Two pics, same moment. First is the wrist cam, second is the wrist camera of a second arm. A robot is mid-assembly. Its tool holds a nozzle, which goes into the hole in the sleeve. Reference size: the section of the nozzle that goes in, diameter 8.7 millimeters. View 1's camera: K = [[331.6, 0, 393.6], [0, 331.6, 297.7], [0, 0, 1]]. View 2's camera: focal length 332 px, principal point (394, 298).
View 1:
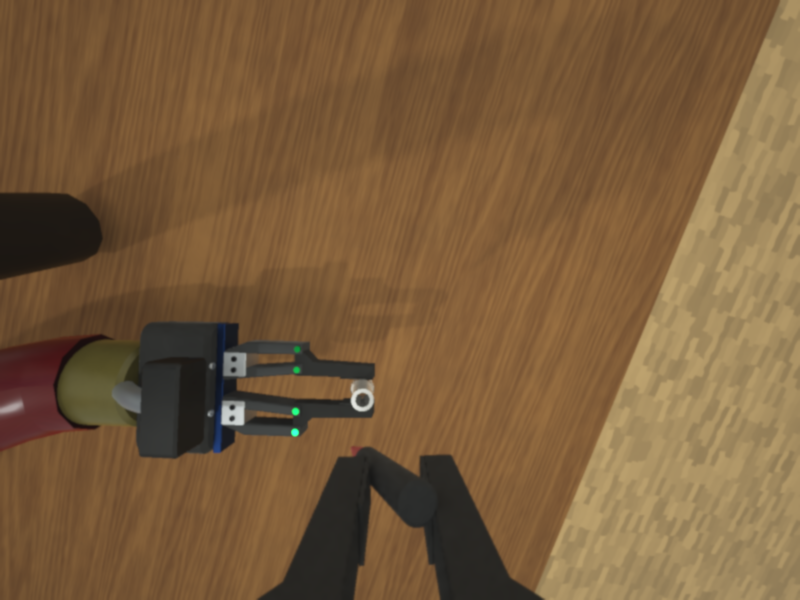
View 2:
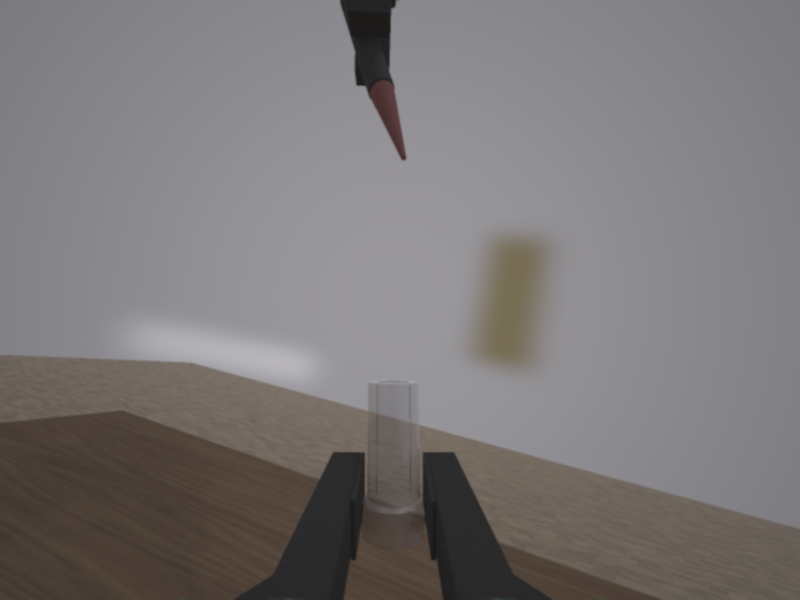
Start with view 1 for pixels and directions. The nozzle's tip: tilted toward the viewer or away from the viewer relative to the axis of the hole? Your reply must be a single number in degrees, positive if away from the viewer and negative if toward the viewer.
14
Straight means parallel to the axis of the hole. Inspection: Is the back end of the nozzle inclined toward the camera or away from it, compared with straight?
The back end is inclined 14° toward the camera.
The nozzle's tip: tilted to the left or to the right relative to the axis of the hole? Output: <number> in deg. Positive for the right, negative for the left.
-11
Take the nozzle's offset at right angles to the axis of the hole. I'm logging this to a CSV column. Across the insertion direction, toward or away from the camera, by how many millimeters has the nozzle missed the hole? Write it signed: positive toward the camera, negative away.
-3.2
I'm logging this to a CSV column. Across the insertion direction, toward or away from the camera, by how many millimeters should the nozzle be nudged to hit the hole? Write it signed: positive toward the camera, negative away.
3.2
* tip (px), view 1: (352, 448)
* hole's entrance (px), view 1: (362, 400)
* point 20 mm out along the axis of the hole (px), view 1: (362, 409)
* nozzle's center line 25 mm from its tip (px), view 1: (363, 457)
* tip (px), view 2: (403, 158)
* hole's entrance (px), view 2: (393, 381)
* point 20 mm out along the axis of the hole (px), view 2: (393, 313)
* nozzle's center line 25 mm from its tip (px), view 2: (385, 102)
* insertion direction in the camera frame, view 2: [0.00, 0.99, -0.17]
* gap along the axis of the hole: 68.3 mm
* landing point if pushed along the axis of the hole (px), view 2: (405, 383)
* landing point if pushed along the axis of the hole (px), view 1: (354, 405)
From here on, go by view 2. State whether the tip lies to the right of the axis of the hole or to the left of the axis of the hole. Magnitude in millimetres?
3.3 mm right
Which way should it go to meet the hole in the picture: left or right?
Left
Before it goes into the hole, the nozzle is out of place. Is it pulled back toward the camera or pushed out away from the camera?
Pulled back
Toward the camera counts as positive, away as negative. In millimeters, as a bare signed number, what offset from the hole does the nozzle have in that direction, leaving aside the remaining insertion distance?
4.9
